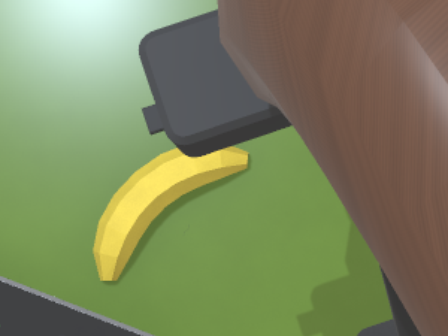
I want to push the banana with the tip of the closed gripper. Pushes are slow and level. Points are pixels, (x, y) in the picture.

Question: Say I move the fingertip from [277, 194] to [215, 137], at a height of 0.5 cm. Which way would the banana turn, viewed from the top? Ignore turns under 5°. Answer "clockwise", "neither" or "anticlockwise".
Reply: anticlockwise
